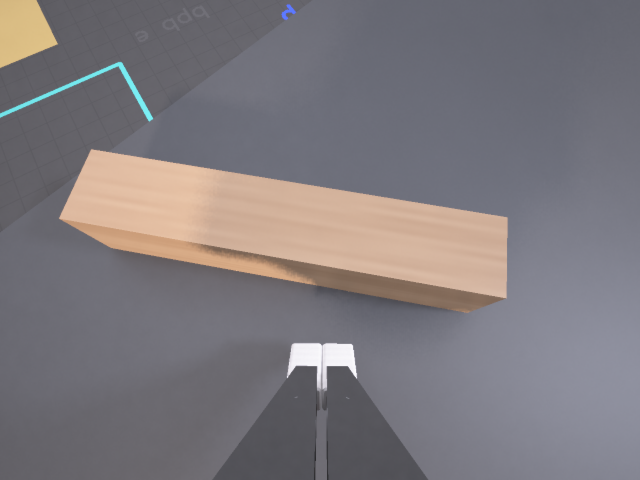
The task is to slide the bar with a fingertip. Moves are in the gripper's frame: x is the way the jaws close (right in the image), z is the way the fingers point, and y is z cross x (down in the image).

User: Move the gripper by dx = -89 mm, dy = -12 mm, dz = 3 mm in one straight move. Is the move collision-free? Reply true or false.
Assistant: true
